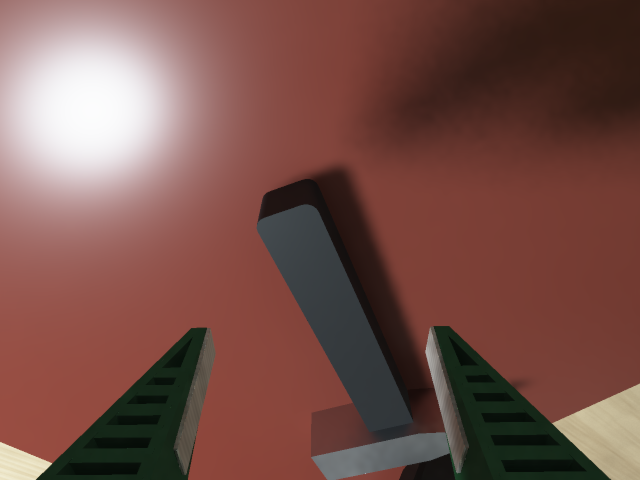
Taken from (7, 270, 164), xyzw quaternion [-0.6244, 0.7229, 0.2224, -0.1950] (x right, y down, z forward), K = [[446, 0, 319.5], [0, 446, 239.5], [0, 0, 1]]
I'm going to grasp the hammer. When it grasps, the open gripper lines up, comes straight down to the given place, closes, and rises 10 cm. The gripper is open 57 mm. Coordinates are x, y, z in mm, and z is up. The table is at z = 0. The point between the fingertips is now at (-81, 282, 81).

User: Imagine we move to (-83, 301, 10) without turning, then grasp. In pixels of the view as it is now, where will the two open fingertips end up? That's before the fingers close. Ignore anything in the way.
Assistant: (203, 215) and (345, 214)

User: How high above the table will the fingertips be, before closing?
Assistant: 10 mm

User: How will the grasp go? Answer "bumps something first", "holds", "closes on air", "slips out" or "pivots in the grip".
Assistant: pivots in the grip
